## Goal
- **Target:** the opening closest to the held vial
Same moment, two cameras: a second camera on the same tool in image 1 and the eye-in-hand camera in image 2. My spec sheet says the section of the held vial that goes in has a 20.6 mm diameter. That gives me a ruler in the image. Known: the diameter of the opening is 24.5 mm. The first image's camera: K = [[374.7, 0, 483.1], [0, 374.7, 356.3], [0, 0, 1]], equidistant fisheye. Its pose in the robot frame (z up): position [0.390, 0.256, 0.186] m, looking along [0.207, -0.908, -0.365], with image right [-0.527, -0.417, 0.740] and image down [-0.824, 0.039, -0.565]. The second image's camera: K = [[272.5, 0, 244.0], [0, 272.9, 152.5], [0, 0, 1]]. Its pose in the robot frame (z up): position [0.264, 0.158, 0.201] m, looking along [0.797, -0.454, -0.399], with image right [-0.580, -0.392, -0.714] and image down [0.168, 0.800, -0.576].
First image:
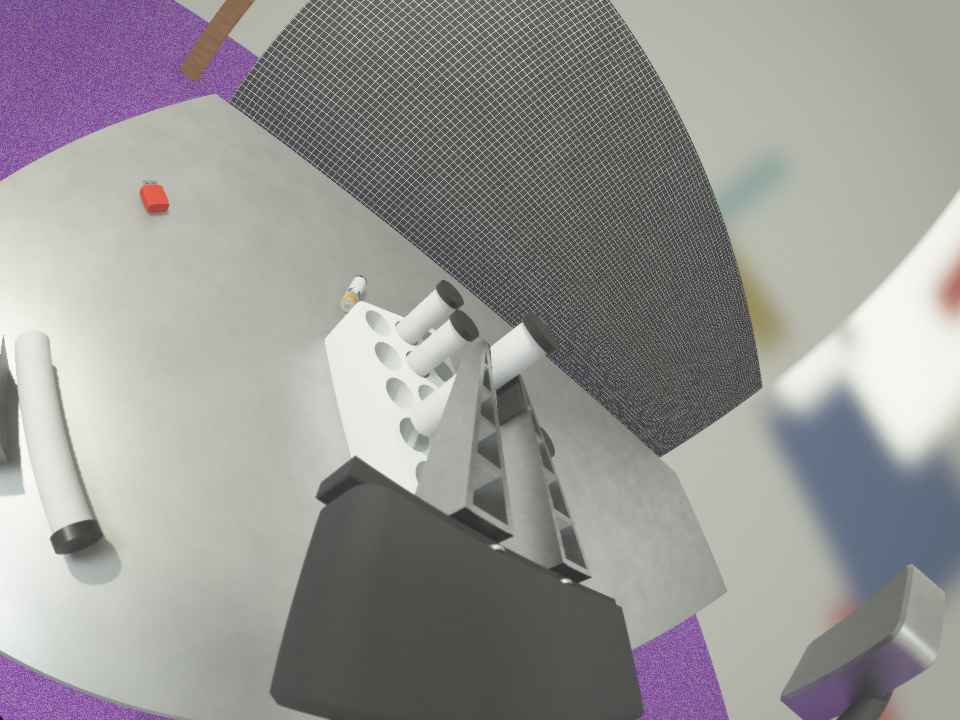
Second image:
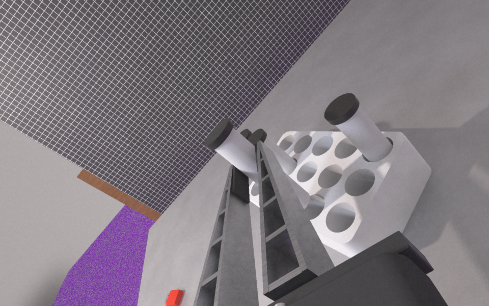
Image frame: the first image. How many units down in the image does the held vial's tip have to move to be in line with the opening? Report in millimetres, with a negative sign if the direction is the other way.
3.3

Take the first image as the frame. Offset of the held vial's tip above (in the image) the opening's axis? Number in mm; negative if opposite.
3.3

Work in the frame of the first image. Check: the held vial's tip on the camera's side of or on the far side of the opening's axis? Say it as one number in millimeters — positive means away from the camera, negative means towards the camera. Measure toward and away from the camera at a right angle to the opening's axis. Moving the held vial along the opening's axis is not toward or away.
-2.0
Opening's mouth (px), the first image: (414, 434)
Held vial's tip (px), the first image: (421, 422)
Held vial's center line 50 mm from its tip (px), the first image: (483, 376)
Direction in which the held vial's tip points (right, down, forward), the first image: [-0.74, 0.58, 0.33]
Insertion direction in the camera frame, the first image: [-0.74, 0.57, 0.36]
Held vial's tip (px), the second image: (300, 202)
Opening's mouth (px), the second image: (312, 206)
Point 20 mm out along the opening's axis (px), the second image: (297, 194)
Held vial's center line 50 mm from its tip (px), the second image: (258, 167)
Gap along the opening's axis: 11.0 mm
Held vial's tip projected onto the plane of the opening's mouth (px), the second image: (308, 209)
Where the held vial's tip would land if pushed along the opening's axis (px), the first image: (410, 431)
